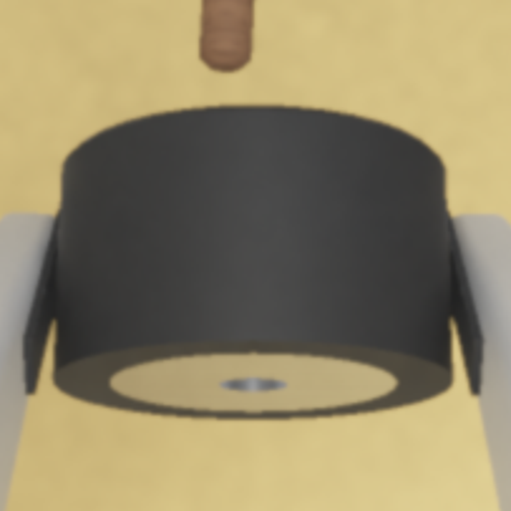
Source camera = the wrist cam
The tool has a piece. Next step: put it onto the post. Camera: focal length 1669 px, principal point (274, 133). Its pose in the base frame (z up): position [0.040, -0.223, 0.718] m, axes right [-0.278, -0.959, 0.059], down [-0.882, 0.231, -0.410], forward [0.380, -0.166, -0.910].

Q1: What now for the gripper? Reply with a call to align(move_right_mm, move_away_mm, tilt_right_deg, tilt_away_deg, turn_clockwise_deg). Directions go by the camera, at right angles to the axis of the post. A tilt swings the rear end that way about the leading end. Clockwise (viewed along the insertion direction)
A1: align(-3.2, -1.4, -2, 7, 0)
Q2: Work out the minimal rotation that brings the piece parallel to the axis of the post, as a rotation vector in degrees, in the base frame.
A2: [-2, -6, -2]
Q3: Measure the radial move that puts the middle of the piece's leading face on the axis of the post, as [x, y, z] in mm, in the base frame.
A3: [0.8, 3.2, 1.3]
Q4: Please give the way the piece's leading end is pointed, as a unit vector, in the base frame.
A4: [0.96, -0.27, 0.08]
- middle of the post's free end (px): (224, 68)
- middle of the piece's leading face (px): (254, 169)
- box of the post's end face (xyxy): [208, 64, 240, 72]
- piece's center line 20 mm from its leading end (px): (253, 379)
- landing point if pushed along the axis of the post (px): (258, 74)
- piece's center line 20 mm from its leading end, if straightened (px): (243, 383)
